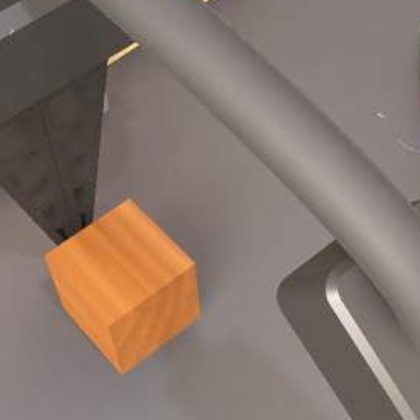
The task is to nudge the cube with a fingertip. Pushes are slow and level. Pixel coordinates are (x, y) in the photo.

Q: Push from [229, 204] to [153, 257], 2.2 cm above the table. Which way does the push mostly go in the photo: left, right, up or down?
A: left

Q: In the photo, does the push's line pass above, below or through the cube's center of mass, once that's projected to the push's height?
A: Through it

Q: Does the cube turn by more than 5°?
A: No.
